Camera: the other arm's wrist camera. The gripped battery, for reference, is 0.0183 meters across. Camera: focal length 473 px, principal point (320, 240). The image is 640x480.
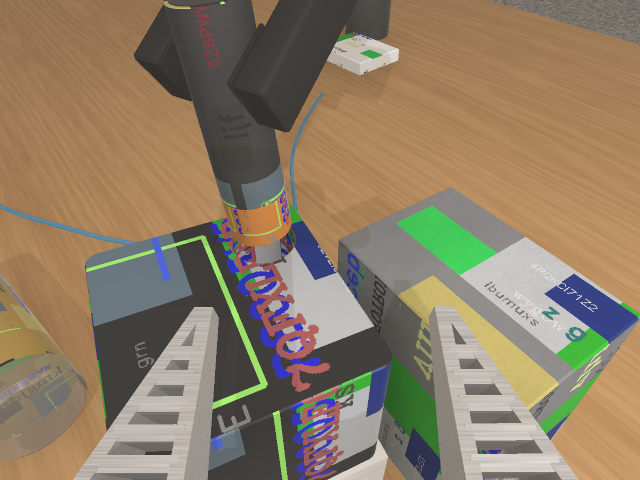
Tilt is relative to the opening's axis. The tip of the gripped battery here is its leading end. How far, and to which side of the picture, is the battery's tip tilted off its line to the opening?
5.4° to the right
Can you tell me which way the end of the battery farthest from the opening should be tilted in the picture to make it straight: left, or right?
Right
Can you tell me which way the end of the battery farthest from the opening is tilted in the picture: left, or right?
Left
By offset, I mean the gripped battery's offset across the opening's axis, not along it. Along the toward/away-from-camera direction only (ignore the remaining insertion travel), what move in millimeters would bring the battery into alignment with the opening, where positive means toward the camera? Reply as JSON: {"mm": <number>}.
{"mm": -2}
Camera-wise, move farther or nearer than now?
Farther
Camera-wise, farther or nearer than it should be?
Nearer
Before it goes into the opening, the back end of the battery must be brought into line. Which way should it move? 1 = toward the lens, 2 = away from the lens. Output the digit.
1
